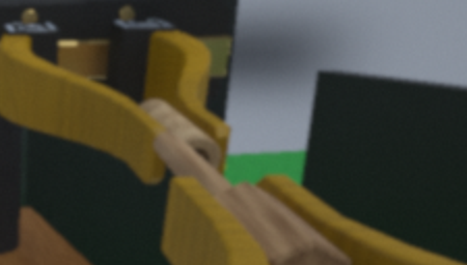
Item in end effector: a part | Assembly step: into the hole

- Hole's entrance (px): (196, 160)
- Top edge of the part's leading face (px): (168, 131)
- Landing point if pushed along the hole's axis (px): (157, 135)

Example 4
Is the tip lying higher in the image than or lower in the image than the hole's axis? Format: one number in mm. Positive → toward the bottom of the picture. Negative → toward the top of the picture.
-5.2

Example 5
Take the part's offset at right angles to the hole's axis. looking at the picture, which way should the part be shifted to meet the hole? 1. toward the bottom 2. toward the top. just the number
1
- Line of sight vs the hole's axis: 26°
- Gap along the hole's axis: 5.9 mm
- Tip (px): (166, 143)
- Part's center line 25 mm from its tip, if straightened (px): (210, 185)
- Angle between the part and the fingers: 3°
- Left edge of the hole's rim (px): (184, 159)
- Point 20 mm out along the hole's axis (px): (232, 193)

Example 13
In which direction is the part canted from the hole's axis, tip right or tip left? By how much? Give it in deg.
1° right

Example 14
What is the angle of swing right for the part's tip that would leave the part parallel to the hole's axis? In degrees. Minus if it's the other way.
-1

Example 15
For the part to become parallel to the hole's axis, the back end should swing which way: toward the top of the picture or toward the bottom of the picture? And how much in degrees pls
1° down

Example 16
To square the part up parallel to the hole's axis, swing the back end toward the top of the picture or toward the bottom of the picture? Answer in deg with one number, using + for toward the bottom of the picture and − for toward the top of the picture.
1
